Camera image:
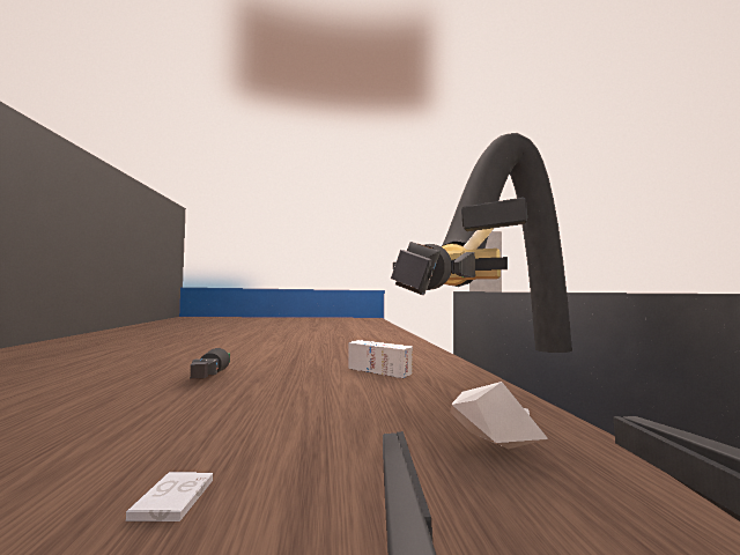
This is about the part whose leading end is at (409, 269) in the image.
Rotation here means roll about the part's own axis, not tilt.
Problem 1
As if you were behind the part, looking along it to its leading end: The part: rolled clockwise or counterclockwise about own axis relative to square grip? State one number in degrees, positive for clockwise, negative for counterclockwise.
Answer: -22
